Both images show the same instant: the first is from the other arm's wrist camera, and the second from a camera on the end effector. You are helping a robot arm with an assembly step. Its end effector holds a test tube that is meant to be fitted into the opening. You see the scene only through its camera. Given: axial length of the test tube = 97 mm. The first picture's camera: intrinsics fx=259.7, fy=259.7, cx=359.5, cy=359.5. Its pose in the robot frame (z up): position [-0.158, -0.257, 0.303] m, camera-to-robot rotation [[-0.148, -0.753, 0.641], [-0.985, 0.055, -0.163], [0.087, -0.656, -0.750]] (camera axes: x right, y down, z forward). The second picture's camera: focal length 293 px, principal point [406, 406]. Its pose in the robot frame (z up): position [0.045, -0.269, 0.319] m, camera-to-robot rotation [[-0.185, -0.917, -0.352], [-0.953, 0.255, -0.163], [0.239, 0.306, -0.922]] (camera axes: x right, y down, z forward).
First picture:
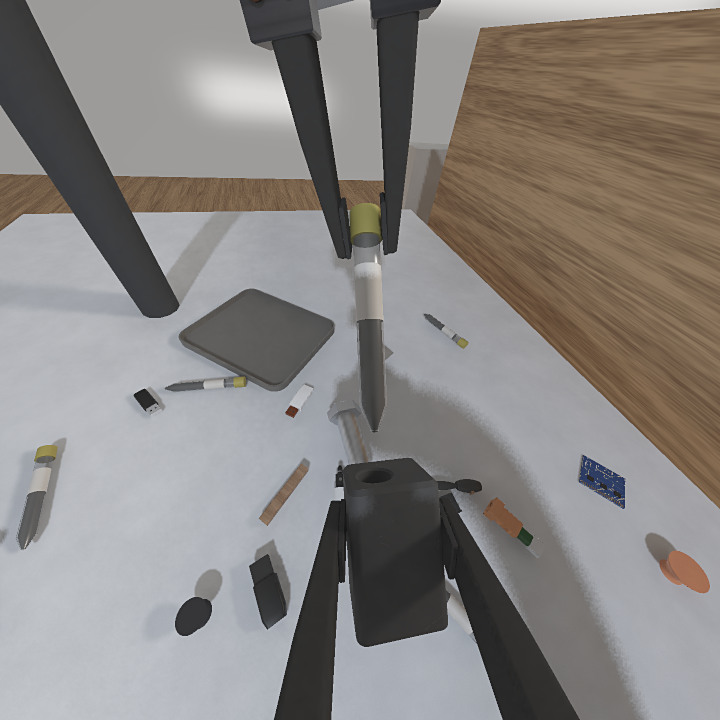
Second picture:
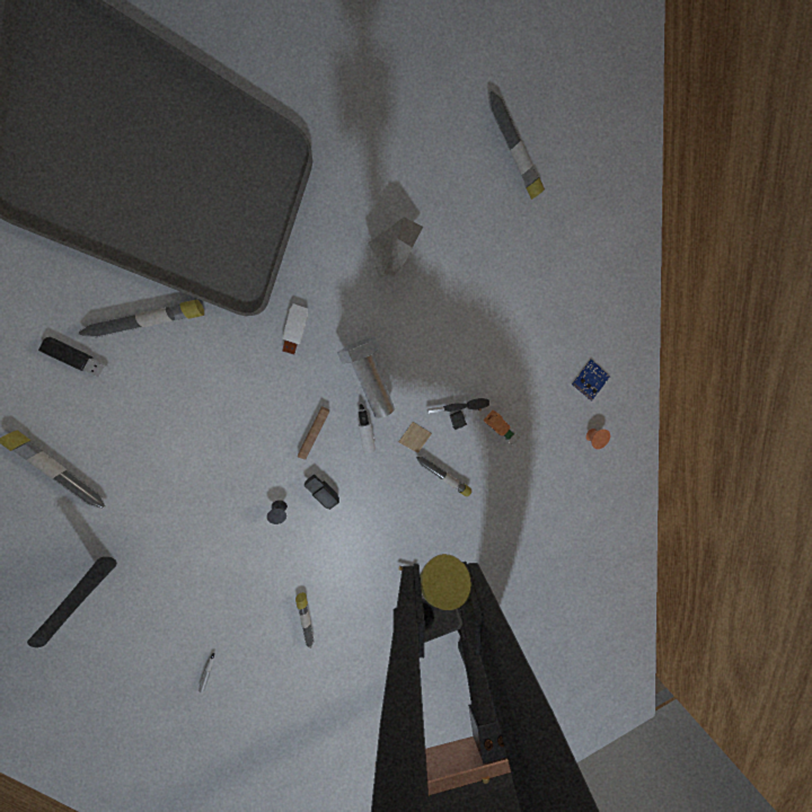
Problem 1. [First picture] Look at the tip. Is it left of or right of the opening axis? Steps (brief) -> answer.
Tip at [374, 431], opening at [374, 474]
Gap along the axis ≈ 12.6 mm
Pushed straight in, it lands at [376, 461]
Its miss has a component of 2.8 px right
Scale that way ≈ 2.49 px/mm
Offset = 2.8 / 2.49 = 1.1 mm
So: Right

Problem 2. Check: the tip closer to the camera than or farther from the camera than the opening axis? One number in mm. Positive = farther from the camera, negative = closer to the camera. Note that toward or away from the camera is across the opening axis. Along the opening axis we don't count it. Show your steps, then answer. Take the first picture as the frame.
Tip at [374, 431], opening at [374, 474]
Gap along the axis ≈ 12.6 mm
Pushed straight in, it lands at [376, 461]
Its miss has a component of 13.6 px farther from the camera
Scale that way ≈ 0.93 px/mm
Offset = 13.6 / 0.93 = 14.6 mm
So: 14.6

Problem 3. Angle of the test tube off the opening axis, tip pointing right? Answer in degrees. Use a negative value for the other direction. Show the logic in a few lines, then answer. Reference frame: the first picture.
Tip at [374, 431]
50 mm back along its center line: [369, 316]
If it were straight, that would be at [367, 316]
The difference has a component of 2.6 px right
At about 2.27 px/mm, that's 2.6 / 2.27 = 1.1 mm
Its tail end leans asin(1.1 / 50) = 1° that way, so its tip points left
So: -1

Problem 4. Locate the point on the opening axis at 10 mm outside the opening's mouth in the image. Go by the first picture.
[372, 447]

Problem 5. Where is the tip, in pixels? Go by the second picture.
[422, 586]

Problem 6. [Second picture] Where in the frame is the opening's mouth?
[423, 615]

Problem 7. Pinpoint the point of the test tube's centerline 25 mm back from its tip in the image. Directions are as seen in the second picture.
[426, 585]

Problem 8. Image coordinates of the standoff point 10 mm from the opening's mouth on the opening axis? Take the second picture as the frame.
[424, 617]

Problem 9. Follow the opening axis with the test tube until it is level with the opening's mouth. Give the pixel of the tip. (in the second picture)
[421, 586]

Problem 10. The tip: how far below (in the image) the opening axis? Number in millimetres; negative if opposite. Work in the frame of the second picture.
-14.6

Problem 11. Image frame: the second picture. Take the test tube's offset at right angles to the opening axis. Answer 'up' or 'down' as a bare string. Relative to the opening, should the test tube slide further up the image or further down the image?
down
